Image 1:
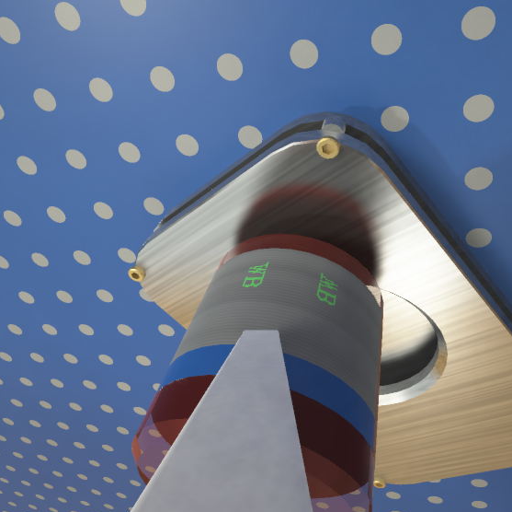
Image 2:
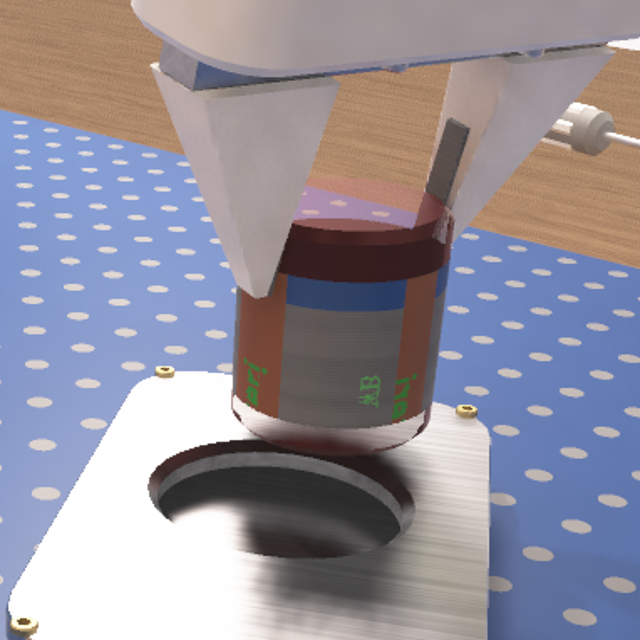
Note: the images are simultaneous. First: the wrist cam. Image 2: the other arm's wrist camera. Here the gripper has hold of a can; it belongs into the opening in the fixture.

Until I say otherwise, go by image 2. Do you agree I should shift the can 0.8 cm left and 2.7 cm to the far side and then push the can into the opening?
No. That move goes the wrong way. Tilt the can's tail end 2.1 degrees right, pivoting on its leading end. Move the can 0.8 cm left and 2.7 cm to the near side. Then push it straight in.
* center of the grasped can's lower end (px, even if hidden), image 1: (298, 293)
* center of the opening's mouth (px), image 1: (350, 350)
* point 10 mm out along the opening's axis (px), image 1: (346, 382)
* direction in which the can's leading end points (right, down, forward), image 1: [0.21, -0.57, 0.79]
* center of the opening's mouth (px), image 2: (280, 494)
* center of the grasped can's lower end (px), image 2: (328, 418)
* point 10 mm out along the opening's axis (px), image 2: (286, 446)
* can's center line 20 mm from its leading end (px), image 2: (337, 324)
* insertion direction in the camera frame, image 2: [-0.04, 0.88, 0.48]
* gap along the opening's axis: 0.5 cm
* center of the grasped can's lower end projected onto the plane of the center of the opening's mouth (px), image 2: (325, 441)
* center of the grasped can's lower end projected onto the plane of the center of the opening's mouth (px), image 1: (302, 278)
